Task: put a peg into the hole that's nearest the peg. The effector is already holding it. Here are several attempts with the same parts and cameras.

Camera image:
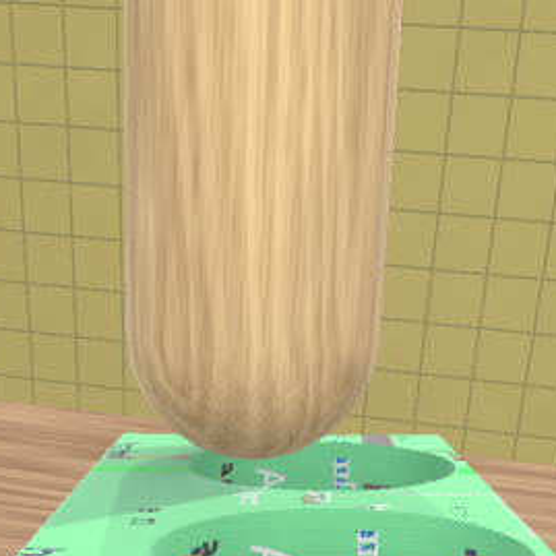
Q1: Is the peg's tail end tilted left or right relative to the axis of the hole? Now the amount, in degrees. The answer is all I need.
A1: 2° right
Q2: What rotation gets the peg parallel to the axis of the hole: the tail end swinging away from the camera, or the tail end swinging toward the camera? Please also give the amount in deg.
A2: 4° away
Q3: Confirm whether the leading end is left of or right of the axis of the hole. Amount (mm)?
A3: 9.1 mm left
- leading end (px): (249, 454)

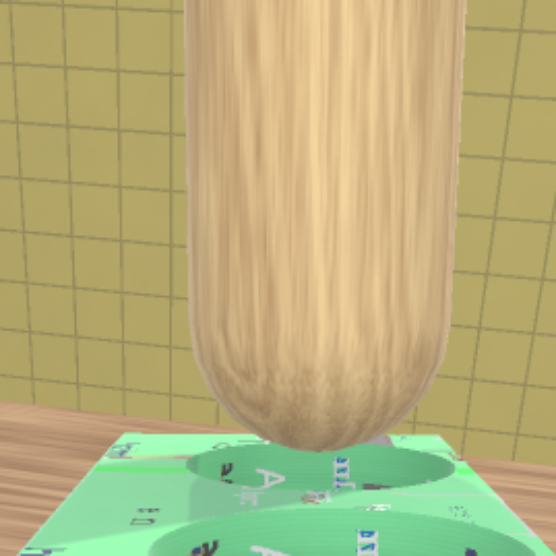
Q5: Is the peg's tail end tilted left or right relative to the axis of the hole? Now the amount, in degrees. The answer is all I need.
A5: 0°
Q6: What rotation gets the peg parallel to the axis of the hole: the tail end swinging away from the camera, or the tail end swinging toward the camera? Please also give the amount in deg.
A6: 0°
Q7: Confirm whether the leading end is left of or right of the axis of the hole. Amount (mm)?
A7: 0.4 mm left
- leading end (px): (316, 447)

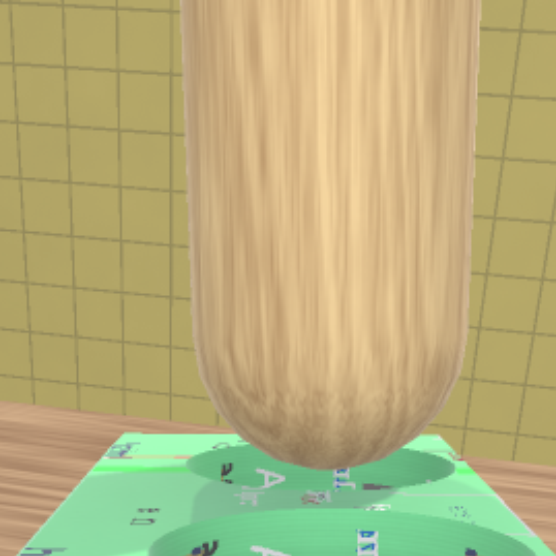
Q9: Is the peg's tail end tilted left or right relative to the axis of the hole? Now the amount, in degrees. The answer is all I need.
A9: 1° left
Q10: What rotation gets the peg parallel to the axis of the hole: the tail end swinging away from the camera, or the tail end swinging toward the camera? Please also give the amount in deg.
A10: 2° away
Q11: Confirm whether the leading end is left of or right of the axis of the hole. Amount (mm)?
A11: 1.1 mm right
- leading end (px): (328, 464)

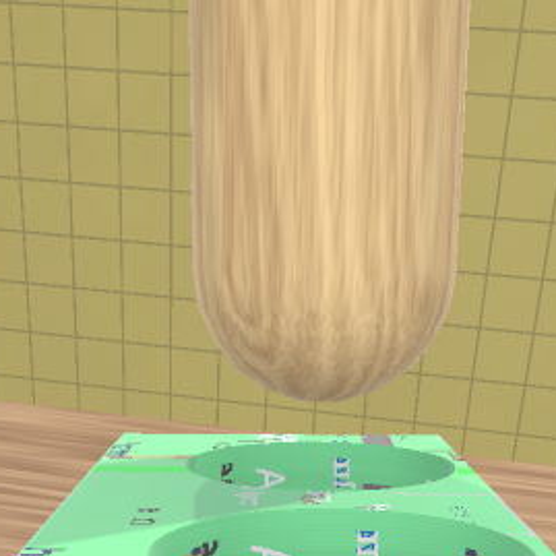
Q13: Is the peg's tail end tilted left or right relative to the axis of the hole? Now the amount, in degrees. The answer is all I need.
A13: 0°
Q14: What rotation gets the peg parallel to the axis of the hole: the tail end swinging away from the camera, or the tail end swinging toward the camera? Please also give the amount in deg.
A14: 0°
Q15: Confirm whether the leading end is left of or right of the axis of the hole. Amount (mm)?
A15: 0.0 mm
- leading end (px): (321, 399)

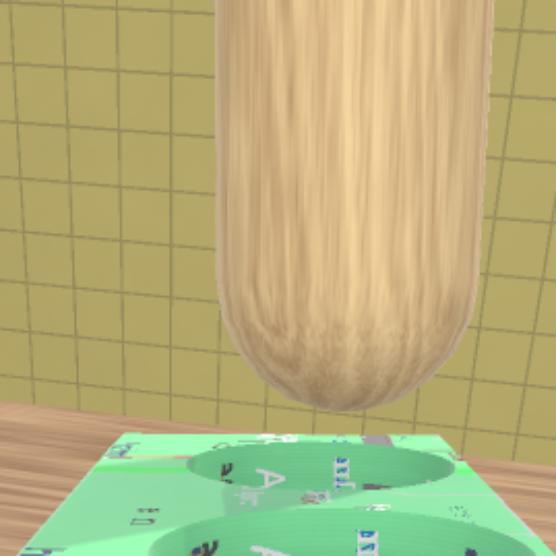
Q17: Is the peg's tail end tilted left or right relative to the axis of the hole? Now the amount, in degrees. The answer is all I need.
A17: 0°
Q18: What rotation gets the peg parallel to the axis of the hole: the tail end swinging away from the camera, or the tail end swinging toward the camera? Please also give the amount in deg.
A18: 0°
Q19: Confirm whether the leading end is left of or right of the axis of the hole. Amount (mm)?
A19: 2.8 mm right
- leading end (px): (343, 408)

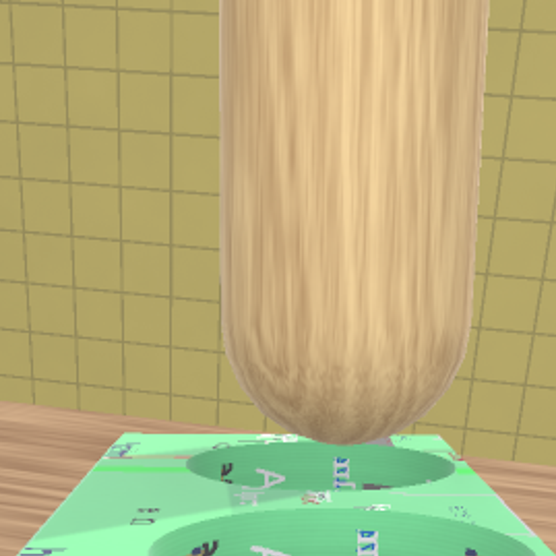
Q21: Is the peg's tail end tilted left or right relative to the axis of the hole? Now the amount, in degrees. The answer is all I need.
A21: 0°
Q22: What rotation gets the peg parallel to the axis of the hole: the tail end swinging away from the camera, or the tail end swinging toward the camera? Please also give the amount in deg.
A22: 0°
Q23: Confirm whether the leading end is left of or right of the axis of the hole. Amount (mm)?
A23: 2.8 mm right
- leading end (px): (342, 441)

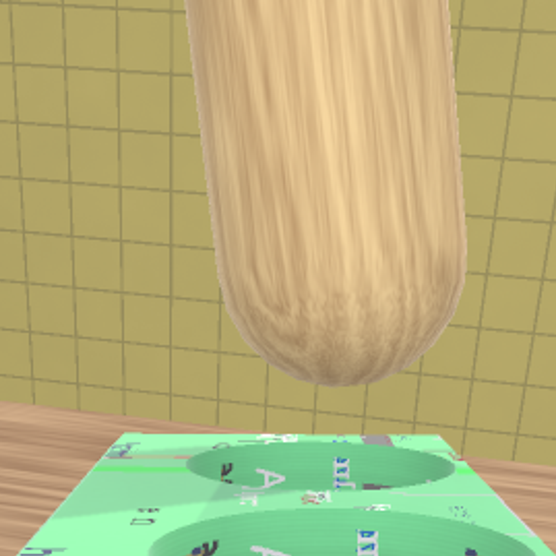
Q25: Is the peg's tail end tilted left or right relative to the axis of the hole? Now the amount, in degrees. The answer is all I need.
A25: 7° left
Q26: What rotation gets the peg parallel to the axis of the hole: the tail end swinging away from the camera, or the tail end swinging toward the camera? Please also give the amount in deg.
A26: 4° toward
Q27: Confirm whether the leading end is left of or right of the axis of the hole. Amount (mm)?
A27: 4.0 mm right
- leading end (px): (353, 384)

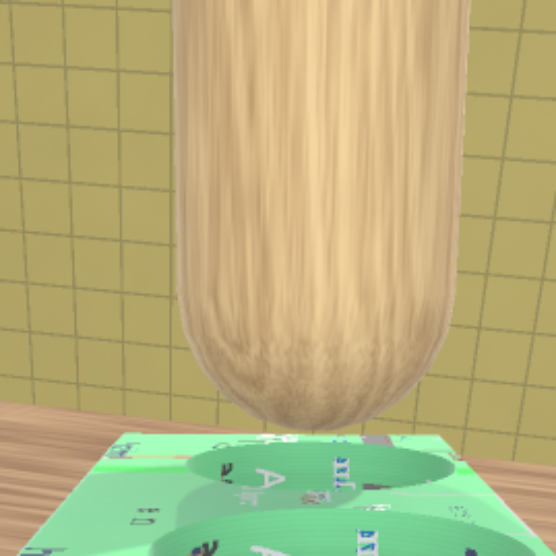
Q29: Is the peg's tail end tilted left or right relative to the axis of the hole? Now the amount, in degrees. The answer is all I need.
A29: 0°
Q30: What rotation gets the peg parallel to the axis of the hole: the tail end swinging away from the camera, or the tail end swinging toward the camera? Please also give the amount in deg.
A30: 0°
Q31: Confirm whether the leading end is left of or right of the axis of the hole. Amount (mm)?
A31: 0.9 mm left
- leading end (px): (313, 427)
